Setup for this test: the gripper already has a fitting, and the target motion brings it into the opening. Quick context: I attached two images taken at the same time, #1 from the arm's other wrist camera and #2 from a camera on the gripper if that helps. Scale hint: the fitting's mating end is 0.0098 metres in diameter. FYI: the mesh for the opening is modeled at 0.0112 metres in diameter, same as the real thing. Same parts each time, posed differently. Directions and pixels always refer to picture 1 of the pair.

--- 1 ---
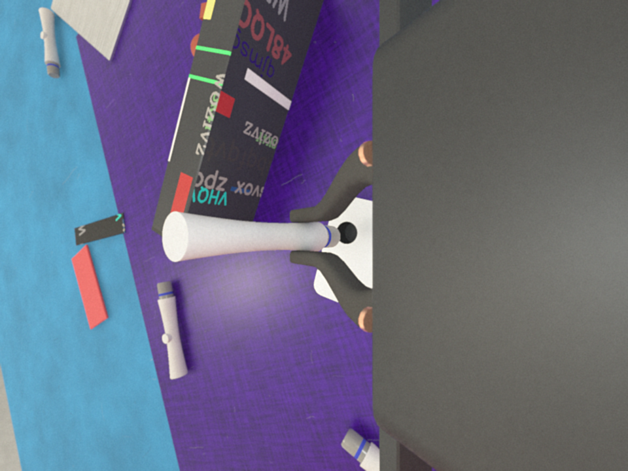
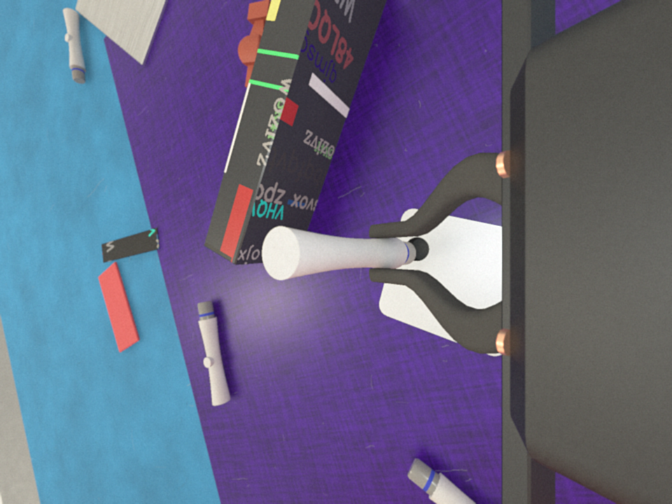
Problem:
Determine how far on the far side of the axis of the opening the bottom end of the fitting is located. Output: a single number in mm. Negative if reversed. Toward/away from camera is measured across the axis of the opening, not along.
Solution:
1

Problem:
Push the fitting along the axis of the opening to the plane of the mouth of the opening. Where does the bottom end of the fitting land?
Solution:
[343, 236]

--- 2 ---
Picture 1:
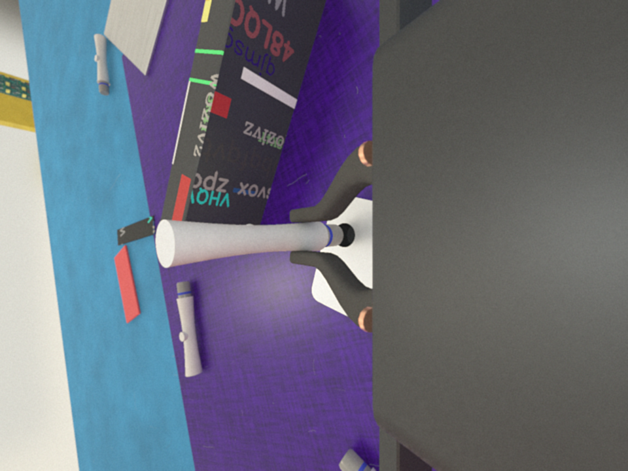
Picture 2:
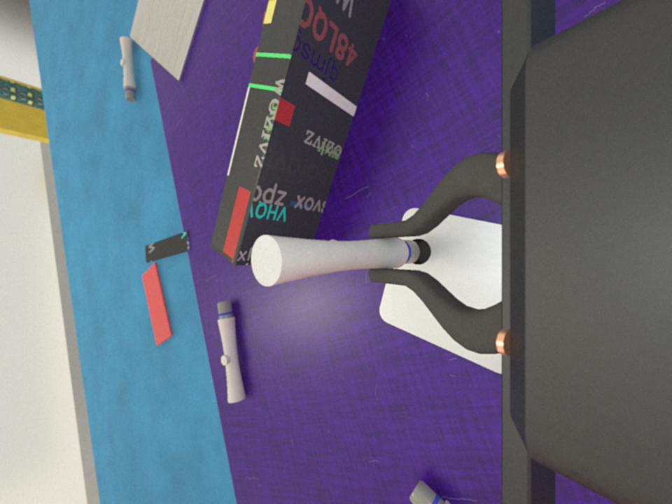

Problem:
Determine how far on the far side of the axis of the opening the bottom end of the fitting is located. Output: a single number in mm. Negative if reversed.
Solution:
1

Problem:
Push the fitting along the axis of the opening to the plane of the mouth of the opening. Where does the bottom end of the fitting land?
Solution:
[341, 235]
